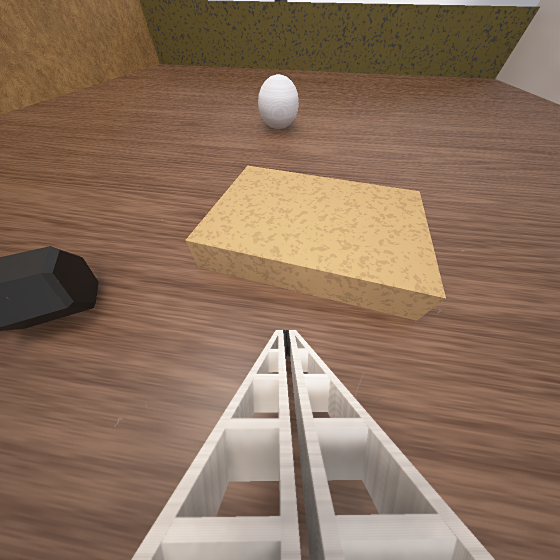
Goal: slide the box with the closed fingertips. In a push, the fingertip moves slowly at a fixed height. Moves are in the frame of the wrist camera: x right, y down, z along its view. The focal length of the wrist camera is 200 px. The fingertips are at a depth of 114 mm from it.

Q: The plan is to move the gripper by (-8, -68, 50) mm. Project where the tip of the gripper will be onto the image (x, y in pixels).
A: (274, 235)

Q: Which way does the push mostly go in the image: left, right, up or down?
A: up

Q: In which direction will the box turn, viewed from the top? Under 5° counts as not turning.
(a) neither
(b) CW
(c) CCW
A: b

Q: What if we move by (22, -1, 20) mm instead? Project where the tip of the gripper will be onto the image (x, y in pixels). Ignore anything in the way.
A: (317, 325)

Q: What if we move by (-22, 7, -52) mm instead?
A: (219, 403)

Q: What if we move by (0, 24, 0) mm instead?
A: (285, 377)

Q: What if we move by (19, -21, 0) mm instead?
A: (319, 297)

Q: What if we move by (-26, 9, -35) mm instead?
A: (222, 383)
